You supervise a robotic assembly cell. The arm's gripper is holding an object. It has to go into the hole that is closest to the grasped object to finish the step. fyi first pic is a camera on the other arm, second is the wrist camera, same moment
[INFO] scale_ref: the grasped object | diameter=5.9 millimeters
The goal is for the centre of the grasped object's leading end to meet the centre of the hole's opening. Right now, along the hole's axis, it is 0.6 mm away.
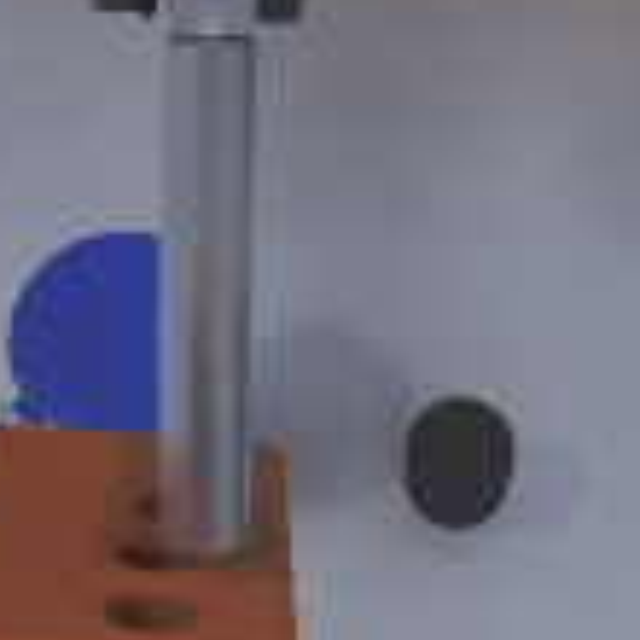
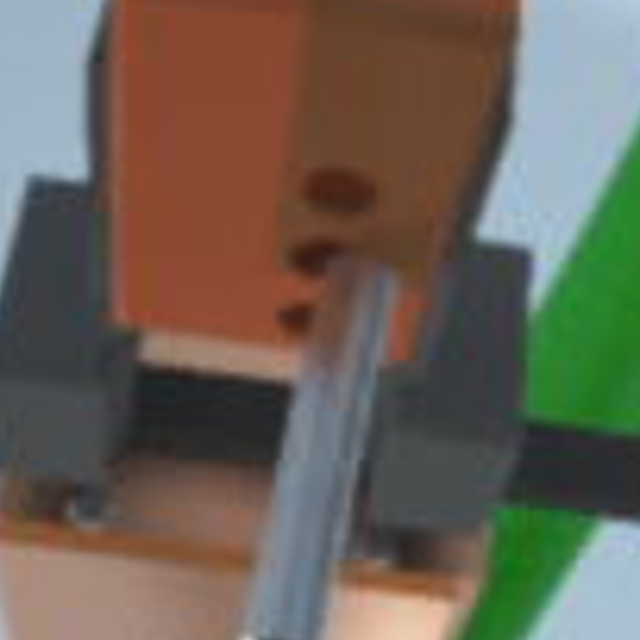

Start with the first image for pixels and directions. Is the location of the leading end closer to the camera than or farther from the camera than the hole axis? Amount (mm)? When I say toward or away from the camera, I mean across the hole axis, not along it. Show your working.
The first image: leading end at (204, 546), hole at (160, 554)
The second image: leading end at (361, 268), hole at (325, 261)
Let g be the gap along the axis, d the offset away from the first image's camera, and s the offset to the right in the first image
s ≈ 2.9 mm
In the first image it looks 0.7 mm out along the axis: 0.93 g + 0.36 d - 0.01 s = 0.7
In the second image it looks 0.2 mm out along the axis: 0.84 g - 0.55 d + 0.01 s = 0.2
Solving: g = 0.6 mm, d = 0.6 mm
=> Farther, 0.6 mm

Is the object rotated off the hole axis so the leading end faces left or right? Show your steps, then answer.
Leading end at (204, 546)
30 mm back along its center line: (208, 93)
If it were straight, that would be at (244, 94)
The difference has a component of 35.8 px left
At about 16.51 px/mm, that's 35.8 / 16.51 = 2.2 mm
Its back end leans asin(2.2 / 30) = 4° that way, so its leading end points right
=> Right

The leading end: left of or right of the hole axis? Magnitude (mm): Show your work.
Leading end at (204, 546), hole at (160, 554)
Gap along the axis ≈ 0.6 mm
Pushed straight in, it lands at (203, 554)
Its miss has a component of 43.5 px right
Scale that way ≈ 14.95 px/mm
Offset = 43.5 / 14.95 = 2.9 mm
=> Right, 2.9 mm

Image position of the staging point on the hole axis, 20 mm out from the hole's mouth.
(182, 257)

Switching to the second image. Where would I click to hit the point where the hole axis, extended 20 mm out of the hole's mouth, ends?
(294, 481)

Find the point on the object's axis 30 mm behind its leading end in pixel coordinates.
(288, 613)

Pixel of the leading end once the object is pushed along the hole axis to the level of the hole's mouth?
(361, 262)
